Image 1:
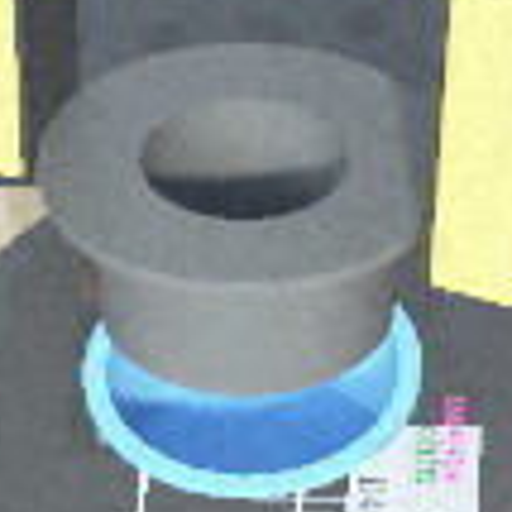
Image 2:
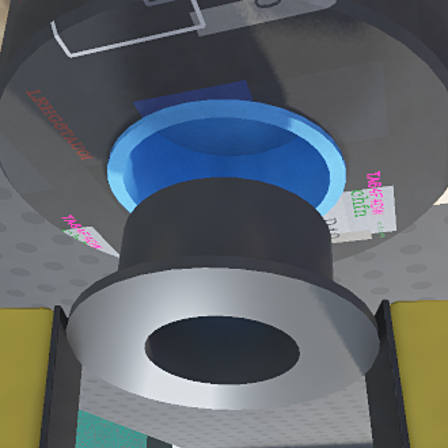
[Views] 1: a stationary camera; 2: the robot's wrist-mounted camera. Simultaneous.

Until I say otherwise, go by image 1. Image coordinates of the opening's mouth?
(252, 366)
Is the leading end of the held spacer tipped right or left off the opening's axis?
Left
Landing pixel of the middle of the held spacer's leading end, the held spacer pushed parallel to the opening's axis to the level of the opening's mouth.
(252, 374)
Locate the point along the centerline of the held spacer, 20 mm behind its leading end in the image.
(245, 170)
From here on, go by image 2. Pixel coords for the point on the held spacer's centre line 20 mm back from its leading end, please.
(222, 344)
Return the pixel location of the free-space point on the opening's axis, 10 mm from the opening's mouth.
(224, 232)
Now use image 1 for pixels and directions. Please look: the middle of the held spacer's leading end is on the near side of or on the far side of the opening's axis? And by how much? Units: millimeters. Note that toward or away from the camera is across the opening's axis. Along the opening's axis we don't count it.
Near side, 1 mm
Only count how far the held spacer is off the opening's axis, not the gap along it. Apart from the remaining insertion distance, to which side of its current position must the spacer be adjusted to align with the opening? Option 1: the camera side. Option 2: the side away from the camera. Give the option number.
2
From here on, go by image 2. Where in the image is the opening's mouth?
(226, 186)
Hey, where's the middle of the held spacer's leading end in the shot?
(226, 248)
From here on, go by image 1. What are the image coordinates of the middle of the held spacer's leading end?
(247, 304)
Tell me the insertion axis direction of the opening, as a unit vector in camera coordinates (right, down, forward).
[0.02, 0.54, 0.84]
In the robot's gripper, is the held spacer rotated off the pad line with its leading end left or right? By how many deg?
Right, 3 degrees
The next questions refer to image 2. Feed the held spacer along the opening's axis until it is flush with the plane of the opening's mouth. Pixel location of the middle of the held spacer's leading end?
(228, 190)
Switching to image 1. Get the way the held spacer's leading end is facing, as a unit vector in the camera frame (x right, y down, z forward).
[-0.01, 0.65, 0.76]
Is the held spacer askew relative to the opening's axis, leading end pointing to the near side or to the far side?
Near side
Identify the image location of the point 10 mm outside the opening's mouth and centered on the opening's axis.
(248, 310)
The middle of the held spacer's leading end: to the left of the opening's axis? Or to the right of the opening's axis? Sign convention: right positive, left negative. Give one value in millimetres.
0
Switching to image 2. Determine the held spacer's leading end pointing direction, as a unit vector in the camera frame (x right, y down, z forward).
[0.05, -0.88, 0.48]
